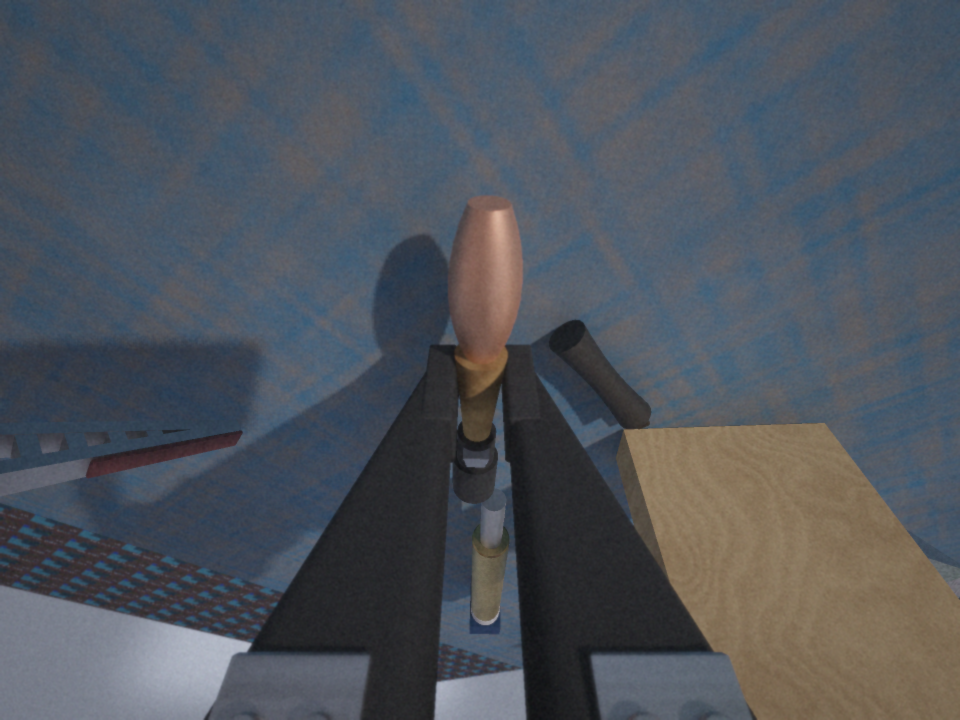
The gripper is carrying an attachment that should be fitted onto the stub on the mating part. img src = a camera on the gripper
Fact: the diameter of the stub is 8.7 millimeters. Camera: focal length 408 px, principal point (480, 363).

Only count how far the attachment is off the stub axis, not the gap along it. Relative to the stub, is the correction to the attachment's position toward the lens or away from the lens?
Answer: Away from the lens
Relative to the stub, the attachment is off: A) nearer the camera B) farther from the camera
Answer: A
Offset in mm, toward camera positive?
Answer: 2.6 mm
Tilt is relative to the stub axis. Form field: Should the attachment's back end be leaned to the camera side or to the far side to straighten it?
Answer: The back end should be leaned 2° to the camera side.
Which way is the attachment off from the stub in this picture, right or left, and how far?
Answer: Left, 7.0 mm
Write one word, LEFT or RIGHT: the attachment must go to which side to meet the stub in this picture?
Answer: RIGHT
